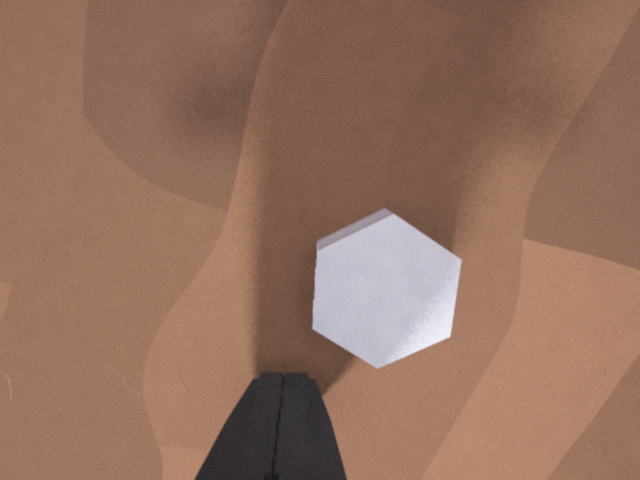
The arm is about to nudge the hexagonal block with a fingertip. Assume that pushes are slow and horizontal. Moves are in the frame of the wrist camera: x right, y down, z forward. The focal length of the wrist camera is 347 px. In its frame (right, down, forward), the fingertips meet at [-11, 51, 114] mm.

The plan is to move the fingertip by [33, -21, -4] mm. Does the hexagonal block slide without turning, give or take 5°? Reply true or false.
false

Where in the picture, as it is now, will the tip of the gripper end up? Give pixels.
[387, 336]

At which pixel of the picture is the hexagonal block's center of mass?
[381, 286]

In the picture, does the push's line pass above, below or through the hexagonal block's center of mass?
Below it
